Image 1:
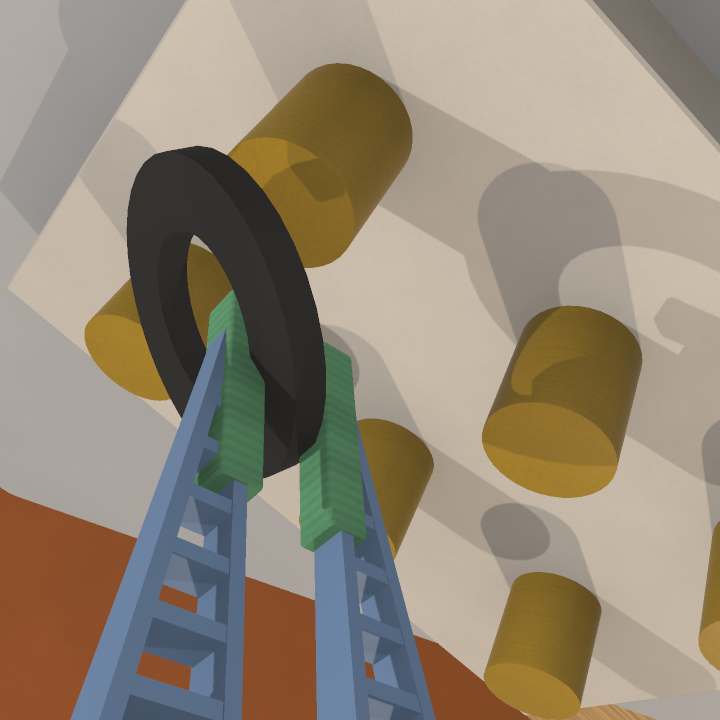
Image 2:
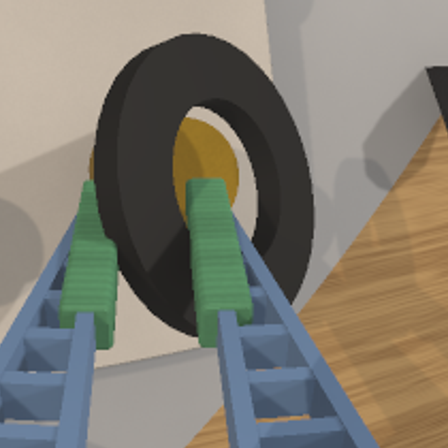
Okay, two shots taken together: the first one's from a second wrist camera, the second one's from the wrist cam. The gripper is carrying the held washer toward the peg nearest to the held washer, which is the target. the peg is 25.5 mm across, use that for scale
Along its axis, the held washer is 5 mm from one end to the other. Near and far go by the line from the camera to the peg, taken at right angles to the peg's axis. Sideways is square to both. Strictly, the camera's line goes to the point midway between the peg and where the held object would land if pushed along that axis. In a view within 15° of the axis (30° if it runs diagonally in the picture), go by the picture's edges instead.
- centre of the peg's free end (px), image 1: [285, 206]
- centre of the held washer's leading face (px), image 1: [231, 313]
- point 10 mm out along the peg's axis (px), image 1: [258, 238]
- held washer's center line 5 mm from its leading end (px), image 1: [202, 321]
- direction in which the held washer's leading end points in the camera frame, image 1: [0.79, -0.29, 0.54]
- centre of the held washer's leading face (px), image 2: [207, 187]
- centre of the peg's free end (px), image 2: [181, 180]
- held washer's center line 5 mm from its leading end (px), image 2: [230, 182]
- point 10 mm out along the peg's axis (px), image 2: [199, 185]
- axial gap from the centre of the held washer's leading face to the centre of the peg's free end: 24 mm
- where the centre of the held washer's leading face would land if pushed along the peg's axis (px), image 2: [161, 174]
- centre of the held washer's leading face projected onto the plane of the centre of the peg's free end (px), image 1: [297, 227]

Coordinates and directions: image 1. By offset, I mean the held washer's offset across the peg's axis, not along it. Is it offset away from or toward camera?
Away

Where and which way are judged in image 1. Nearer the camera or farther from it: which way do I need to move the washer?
Nearer the camera.

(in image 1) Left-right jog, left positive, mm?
4 mm

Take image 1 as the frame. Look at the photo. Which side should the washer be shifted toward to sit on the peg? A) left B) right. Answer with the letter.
A

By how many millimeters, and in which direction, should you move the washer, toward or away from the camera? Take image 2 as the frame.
4 mm away from the camera

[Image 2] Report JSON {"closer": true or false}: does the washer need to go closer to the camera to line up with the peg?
{"closer": false}
